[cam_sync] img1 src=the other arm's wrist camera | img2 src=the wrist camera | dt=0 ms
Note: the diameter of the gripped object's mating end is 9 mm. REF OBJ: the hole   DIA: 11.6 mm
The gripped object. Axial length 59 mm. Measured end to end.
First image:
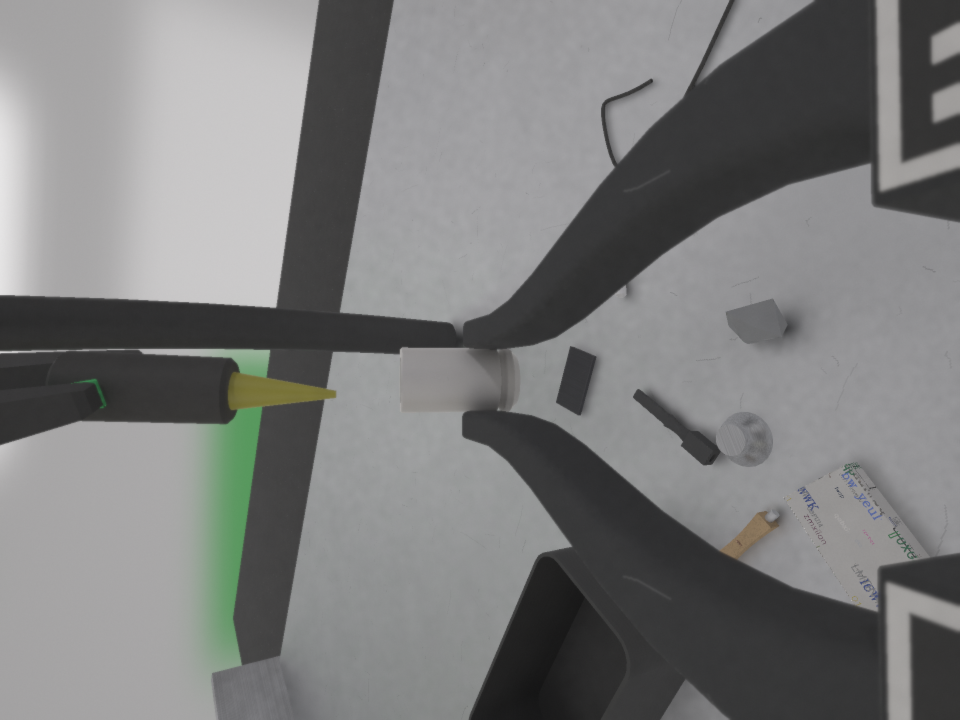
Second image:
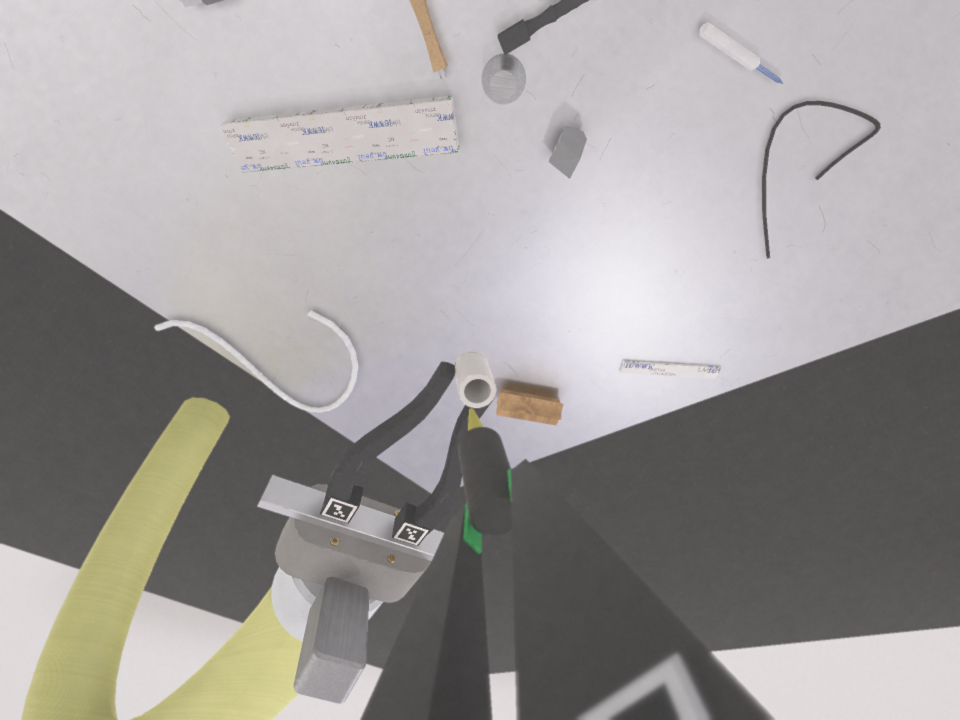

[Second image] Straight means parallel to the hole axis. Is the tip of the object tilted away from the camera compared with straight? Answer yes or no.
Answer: no
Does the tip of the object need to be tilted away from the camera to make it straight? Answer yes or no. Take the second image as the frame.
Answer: yes
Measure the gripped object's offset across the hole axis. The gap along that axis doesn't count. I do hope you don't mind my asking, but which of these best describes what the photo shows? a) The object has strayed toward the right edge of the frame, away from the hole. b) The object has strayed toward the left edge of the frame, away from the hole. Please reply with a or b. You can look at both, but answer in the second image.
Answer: b
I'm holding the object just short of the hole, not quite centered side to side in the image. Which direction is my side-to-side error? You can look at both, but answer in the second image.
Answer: Leftward.
